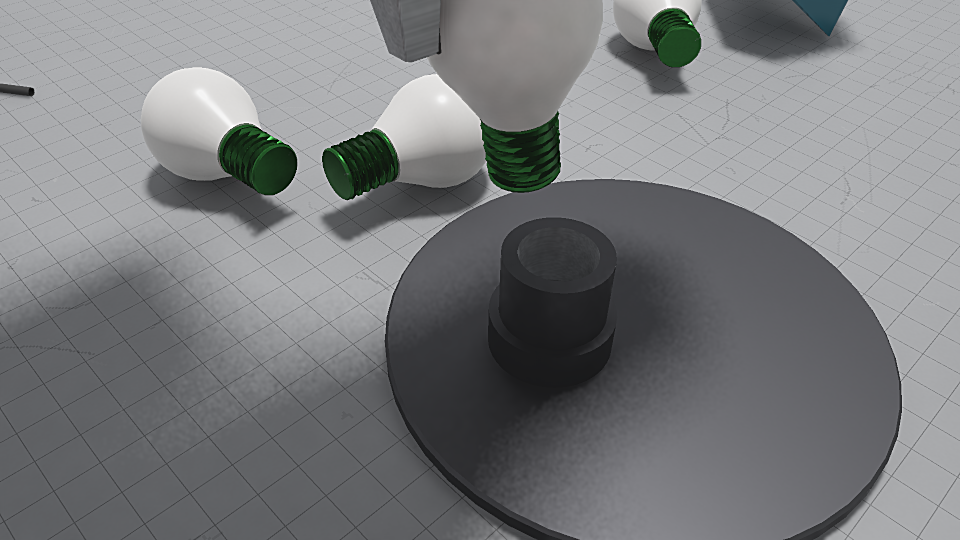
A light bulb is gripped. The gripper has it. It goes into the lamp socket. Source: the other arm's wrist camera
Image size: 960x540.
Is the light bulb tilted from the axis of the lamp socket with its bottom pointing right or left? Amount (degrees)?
Right, 7°

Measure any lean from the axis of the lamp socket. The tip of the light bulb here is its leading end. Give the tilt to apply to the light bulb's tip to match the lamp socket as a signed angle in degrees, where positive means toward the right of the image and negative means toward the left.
-7°
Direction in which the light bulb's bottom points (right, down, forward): [0.12, 0.69, 0.71]

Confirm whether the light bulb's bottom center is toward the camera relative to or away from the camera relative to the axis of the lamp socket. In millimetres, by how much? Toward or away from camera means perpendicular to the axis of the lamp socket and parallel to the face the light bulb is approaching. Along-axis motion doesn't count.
Away, 7.9 mm

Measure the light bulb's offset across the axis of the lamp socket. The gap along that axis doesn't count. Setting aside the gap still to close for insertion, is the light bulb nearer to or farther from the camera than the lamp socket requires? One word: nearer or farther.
farther
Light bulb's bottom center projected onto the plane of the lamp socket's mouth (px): [521, 224]
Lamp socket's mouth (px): [558, 253]
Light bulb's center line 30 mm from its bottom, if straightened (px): [533, 15]
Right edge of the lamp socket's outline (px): [600, 256]
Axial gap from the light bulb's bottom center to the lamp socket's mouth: 12.8 mm
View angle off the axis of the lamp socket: 49°
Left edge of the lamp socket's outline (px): [517, 250]

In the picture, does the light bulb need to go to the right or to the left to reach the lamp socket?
It needs to go to the right.
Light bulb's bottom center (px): [524, 170]
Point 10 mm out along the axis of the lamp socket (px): [563, 211]
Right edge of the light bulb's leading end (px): [560, 169]

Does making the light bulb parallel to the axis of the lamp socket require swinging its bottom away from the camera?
No

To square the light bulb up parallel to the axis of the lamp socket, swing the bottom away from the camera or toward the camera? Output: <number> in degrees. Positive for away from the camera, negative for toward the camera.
-5
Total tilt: 8°
